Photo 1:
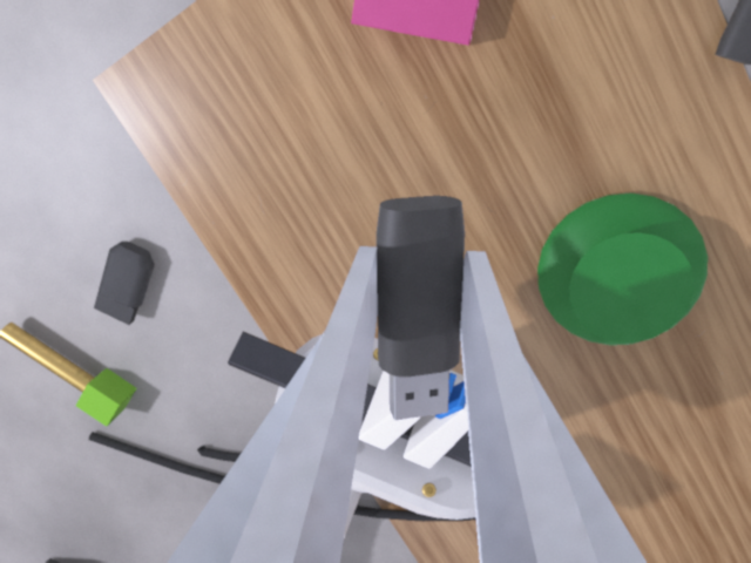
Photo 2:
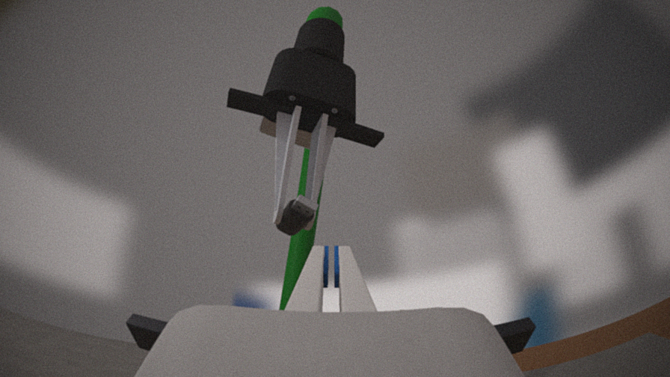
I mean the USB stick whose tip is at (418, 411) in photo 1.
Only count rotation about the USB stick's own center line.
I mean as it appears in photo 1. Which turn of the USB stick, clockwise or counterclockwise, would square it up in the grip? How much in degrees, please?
18° clockwise
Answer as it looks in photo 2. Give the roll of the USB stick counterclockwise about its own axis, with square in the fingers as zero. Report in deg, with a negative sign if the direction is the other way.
-18
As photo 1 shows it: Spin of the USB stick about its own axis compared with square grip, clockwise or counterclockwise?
Counterclockwise
